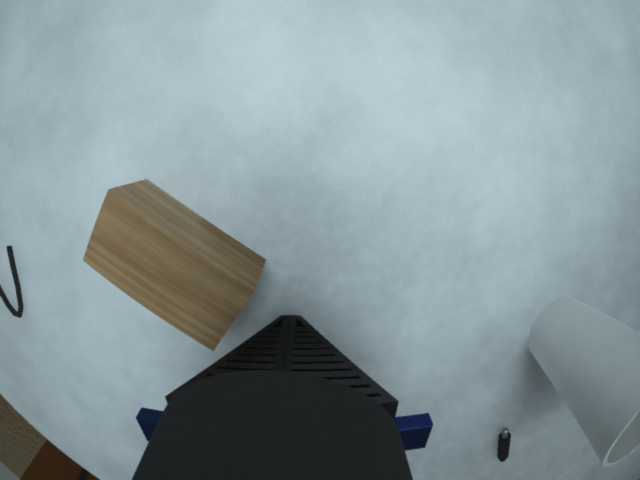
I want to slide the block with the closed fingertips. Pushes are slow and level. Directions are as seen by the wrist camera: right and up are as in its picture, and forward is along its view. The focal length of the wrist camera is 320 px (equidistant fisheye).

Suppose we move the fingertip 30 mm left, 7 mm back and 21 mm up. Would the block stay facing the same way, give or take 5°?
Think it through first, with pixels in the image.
The push goes from (290, 321) to (226, 280).
In the image, it goes mostly left.
The center of mass is at (174, 260). Projected to the push's height, it's at (182, 253).
The push's line passes through the center of mass.
Pushing left, through the center of mass, slides it with almost no turn.
Answer: Yes
